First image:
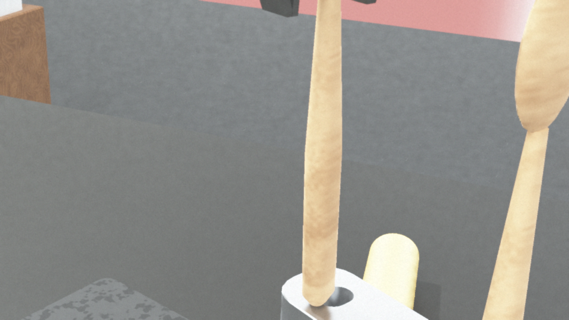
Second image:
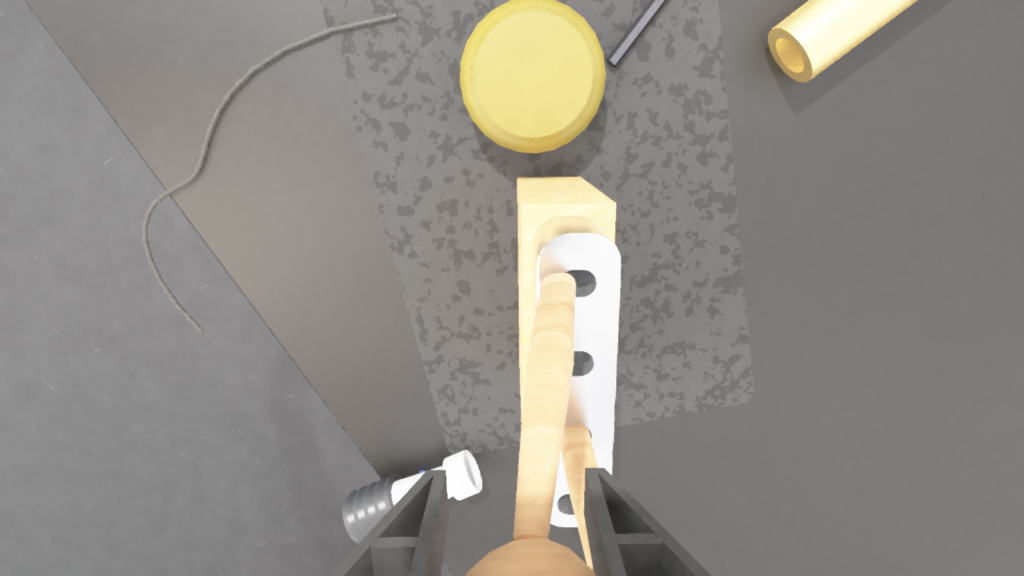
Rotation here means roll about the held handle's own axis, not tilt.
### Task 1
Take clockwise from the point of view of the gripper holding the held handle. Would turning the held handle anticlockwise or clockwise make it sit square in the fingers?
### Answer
clockwise
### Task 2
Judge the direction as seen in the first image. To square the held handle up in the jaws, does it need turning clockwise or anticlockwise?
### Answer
clockwise
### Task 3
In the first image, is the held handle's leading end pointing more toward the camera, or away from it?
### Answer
away
